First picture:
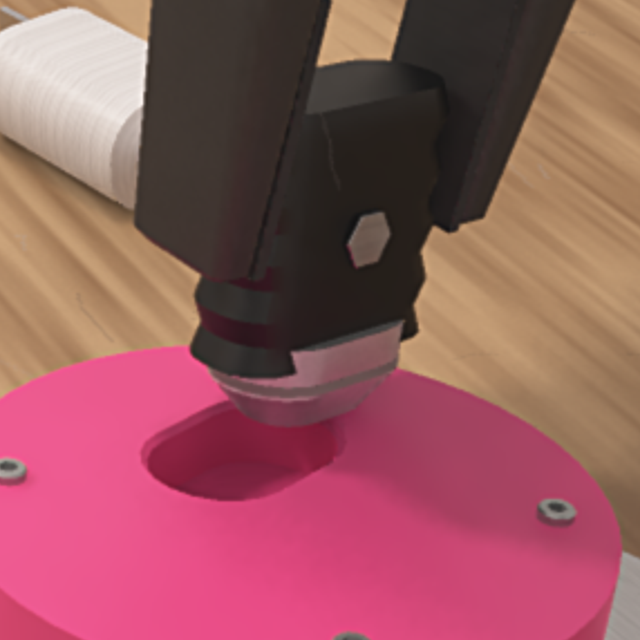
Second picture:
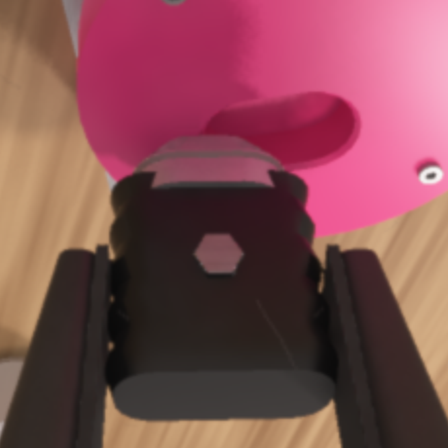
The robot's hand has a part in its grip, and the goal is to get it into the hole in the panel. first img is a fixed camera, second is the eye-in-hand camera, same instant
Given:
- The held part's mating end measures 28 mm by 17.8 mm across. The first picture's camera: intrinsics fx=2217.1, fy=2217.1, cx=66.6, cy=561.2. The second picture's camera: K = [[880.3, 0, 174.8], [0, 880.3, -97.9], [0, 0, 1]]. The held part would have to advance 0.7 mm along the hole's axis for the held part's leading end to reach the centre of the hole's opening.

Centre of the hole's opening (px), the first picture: (244, 447)
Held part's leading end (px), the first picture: (298, 403)
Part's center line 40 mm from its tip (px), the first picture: (332, 108)
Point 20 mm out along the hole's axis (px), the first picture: (260, 305)
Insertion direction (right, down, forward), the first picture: [-0.06, 0.84, 0.53]
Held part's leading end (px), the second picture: (206, 156)
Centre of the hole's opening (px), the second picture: (279, 135)
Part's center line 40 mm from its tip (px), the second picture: (222, 376)
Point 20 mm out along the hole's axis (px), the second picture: (300, 227)
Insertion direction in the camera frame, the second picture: [-0.07, -0.53, 0.85]
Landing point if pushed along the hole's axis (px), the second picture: (206, 153)
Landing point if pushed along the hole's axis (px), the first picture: (298, 407)
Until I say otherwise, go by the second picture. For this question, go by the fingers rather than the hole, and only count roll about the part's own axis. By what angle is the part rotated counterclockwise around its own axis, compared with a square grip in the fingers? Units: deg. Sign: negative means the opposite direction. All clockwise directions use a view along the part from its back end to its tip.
-1
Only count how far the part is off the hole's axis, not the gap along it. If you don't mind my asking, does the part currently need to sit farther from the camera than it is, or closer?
closer
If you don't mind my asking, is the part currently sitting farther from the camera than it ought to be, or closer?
farther
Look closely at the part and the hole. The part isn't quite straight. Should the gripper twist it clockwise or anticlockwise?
anticlockwise
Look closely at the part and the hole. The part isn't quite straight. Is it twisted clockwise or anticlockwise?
clockwise
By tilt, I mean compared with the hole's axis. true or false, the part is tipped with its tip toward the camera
true
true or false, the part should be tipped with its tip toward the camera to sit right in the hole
false
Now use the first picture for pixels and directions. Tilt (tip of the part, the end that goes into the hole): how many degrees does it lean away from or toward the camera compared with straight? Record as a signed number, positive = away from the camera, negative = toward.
-4°
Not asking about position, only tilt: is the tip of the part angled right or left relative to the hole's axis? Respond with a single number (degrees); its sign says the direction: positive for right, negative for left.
1
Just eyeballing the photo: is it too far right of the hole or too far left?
It's too far right.
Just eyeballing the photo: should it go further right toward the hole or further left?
It should go further left.
